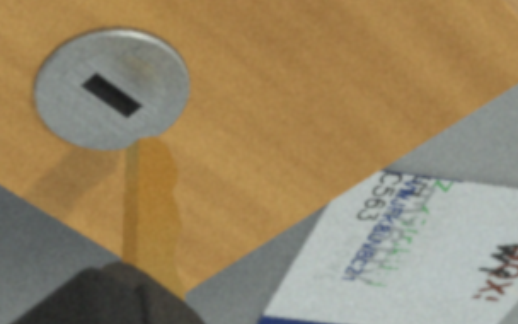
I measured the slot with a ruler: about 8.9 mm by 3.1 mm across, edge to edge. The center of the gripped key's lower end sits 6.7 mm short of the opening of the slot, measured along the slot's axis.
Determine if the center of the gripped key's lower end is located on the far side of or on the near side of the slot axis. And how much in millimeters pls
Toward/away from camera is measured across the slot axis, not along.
far side, 4 mm
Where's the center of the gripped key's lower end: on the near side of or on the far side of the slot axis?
far side
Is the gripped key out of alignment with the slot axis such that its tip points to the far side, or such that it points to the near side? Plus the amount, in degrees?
far side, 4.2°
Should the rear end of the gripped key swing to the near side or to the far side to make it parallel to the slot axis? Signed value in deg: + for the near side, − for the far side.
-4.2
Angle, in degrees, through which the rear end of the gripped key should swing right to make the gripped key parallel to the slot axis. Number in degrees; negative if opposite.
4.3
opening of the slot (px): [111, 95]
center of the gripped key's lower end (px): [154, 146]
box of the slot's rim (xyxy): [79, 72, 143, 118]
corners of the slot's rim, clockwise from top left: [79, 85], [96, 72], [143, 105], [127, 118]
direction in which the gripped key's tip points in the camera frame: [0.10, -0.72, 0.68]
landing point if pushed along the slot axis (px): [150, 112]
